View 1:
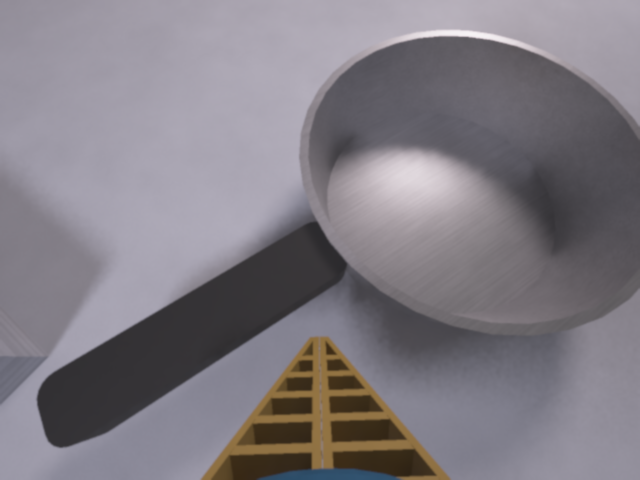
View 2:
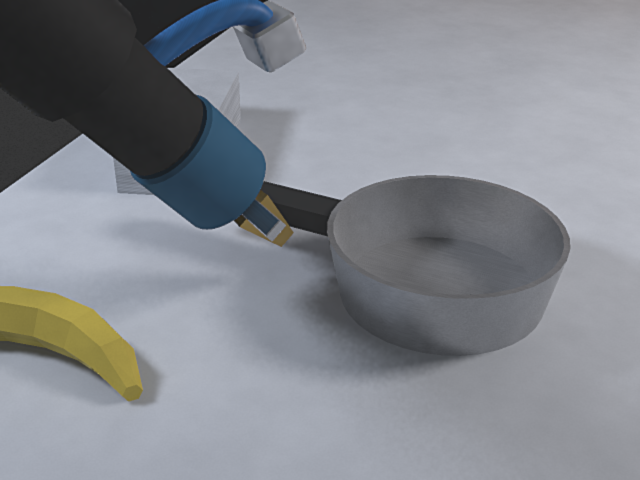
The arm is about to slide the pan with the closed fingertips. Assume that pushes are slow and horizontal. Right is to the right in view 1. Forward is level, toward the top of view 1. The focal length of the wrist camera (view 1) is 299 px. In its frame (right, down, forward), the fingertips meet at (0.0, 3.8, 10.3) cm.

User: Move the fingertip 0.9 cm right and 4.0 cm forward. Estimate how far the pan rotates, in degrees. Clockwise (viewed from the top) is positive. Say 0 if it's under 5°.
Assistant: 10

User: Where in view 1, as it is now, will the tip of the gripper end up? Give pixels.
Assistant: (343, 241)

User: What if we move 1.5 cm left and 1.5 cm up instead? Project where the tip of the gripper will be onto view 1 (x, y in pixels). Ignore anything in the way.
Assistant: (270, 349)

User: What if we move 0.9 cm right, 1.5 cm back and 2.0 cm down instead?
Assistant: (343, 393)

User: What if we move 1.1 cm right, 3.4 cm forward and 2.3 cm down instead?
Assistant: (342, 272)

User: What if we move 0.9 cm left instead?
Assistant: (294, 350)
